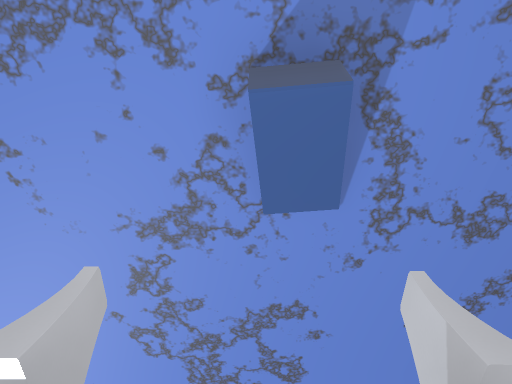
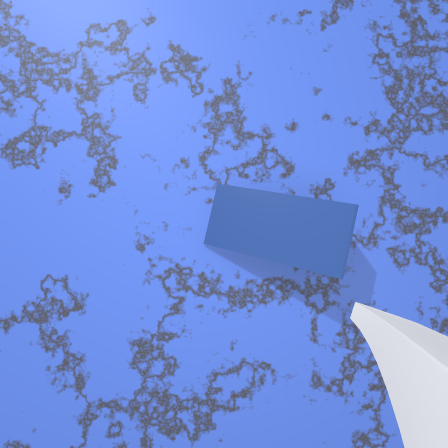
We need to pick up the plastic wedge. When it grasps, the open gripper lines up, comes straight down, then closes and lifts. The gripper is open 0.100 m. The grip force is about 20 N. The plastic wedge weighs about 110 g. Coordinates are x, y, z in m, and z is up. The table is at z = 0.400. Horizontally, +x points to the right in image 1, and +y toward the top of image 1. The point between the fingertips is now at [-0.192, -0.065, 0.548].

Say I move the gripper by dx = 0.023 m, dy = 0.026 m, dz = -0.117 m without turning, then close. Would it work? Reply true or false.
true

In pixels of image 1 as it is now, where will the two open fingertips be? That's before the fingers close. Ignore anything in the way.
[204, 98] and [391, 101]

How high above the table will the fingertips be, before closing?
0.032 m

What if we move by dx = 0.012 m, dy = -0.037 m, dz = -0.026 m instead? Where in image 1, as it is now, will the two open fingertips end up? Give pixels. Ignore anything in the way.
[166, 308] and [400, 312]

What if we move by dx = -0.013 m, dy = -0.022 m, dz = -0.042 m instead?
[111, 256] and [337, 260]

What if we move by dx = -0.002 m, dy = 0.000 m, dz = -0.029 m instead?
[122, 234] and [378, 237]

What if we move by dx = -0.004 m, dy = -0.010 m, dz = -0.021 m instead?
[115, 265] and [373, 269]

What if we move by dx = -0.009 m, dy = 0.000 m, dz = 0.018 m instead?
[55, 328] and [393, 332]

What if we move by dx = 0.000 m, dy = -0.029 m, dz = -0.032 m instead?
[139, 283] and [371, 286]

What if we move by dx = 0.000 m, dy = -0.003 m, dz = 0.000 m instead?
[105, 292] and [402, 296]
